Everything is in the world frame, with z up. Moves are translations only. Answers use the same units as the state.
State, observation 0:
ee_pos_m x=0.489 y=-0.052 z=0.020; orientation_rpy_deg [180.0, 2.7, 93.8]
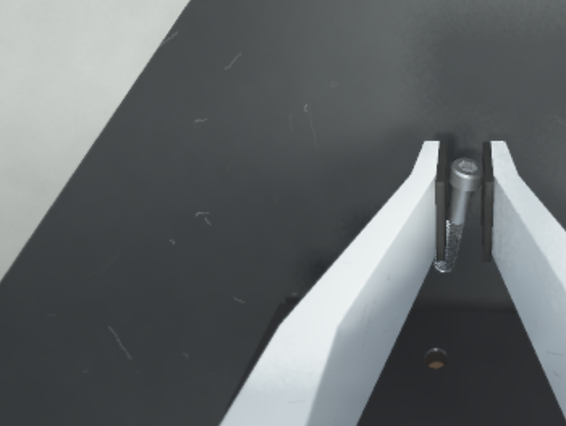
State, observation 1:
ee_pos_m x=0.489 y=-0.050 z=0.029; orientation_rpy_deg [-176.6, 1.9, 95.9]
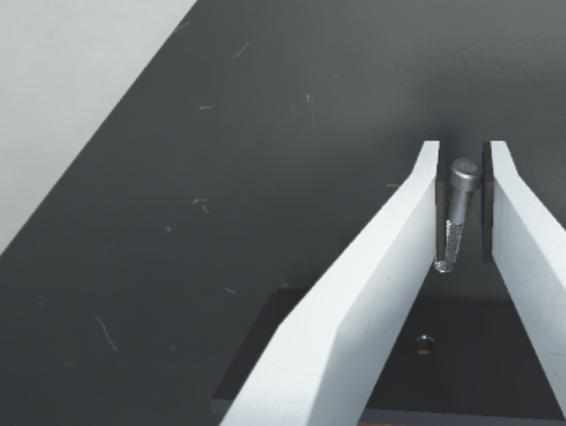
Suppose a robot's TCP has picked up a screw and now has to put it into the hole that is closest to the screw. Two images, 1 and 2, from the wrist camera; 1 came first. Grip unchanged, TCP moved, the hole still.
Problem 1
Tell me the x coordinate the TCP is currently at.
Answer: 0.489 m

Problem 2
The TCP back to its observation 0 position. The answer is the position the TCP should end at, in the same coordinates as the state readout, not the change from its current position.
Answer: x=0.489 y=-0.052 z=0.020
